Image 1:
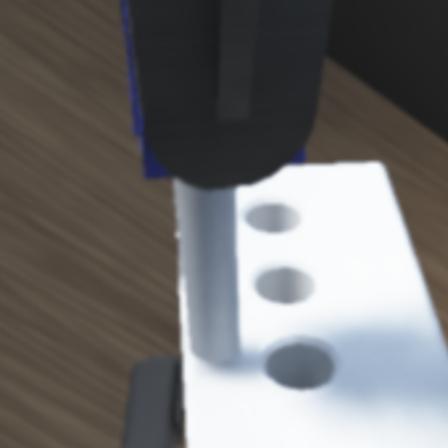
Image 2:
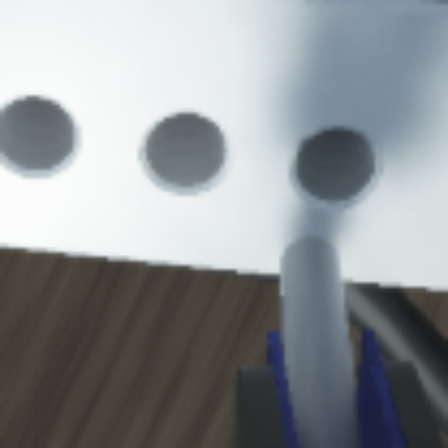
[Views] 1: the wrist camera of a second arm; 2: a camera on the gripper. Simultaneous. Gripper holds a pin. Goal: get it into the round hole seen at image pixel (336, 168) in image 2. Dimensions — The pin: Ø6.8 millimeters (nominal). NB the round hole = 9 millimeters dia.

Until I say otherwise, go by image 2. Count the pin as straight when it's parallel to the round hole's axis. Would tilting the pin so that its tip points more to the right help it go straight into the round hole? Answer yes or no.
no
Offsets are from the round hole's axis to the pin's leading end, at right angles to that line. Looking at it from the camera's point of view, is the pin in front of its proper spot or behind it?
behind
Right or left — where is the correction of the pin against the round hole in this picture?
Right
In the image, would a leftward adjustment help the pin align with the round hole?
No
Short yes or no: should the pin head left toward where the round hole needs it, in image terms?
No
